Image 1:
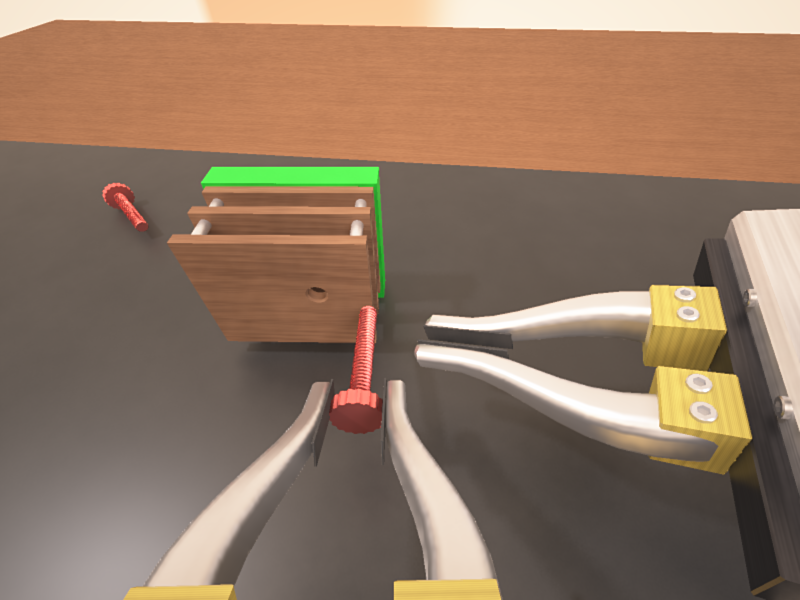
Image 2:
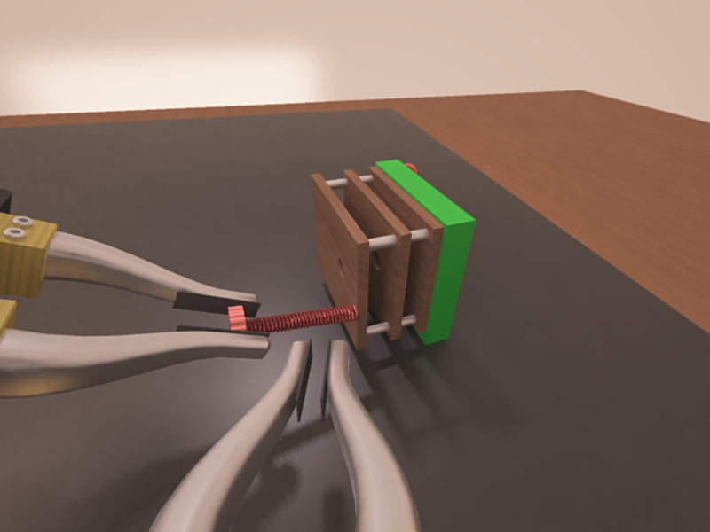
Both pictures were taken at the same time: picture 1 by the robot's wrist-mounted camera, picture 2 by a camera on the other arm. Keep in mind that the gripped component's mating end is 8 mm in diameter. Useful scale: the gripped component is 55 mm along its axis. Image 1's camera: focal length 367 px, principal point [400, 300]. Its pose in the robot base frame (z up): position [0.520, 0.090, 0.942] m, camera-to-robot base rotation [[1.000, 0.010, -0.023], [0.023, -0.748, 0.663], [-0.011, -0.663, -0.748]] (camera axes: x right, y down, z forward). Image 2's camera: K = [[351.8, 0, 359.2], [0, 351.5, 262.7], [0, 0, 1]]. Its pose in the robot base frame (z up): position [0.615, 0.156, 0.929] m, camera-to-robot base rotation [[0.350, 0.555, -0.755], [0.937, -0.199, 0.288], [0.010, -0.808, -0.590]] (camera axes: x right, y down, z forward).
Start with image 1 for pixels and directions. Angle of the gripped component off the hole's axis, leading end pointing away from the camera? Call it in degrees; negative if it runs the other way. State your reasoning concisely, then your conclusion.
If it were straight, the gripped component would be seen about 51° from end-on
It's seen about 42° from end-on
Its back end leans 51 - 42 = 9° nearer to the camera, so its leading end points further from the camera
Final answer: 9

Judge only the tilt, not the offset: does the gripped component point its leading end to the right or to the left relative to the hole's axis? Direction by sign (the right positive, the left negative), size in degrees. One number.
1

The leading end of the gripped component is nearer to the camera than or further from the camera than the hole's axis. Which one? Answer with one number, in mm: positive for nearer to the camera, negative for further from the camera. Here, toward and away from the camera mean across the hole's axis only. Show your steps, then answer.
Image 1: leading end at [368, 312], hole at [316, 294]
Image 2: leading end at [354, 312], hole at [341, 267]
Let g be the gap along the axis, d the offset away from image 1's camera, and s the offset to the right in image 1
s ≈ 23.9 mm
In image 1 it looks 2.5 mm out along the axis: 0.76 g + 0.65 d - 0.06 s = 2.5
In image 2 it looks -1.9 mm out along the axis: 0.97 g + 0.18 d - 0.15 s = -1.9
Solving: g = 0.8 mm, d = 5.1 mm
Final answer: -5.1
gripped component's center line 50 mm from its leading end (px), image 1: [358, 405]
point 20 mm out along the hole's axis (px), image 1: [308, 331]
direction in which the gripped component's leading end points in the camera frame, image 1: [0.01, -0.64, 0.77]
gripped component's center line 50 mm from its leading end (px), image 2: [243, 328]
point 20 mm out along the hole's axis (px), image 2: [301, 276]
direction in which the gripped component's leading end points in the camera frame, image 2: [0.92, -0.08, 0.39]
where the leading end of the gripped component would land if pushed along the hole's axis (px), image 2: [355, 312]
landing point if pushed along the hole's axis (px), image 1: [368, 311]

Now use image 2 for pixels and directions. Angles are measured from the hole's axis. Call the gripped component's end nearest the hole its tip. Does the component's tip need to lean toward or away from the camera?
It needs to lean toward the camera.

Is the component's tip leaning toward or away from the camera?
It's leaning away from the camera.
